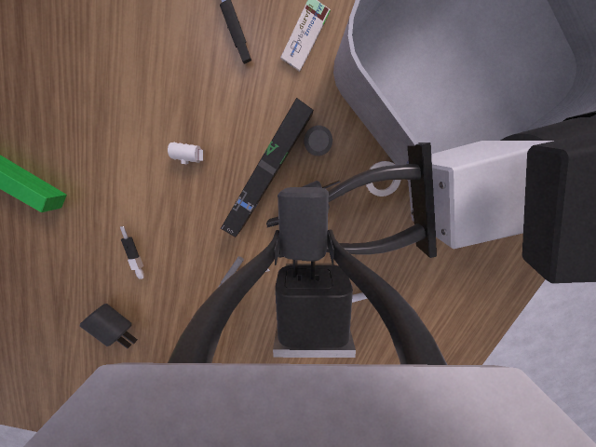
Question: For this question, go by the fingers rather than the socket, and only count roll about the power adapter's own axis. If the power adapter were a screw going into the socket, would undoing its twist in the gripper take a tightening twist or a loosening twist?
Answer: It would take a loosening twist of 12.6 degrees.
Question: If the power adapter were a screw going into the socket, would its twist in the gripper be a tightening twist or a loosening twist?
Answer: It would be a tightening twist of 12.6 degrees.
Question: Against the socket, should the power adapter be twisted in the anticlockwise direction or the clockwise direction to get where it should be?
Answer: anticlockwise
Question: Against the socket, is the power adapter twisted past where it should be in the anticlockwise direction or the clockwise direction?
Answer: clockwise
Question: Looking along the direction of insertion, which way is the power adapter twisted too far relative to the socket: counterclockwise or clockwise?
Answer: clockwise
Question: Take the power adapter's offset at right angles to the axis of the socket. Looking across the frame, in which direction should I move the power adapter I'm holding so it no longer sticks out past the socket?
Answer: To the right.
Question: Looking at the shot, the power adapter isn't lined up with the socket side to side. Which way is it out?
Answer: Left
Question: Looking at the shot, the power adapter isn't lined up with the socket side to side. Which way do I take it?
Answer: Right
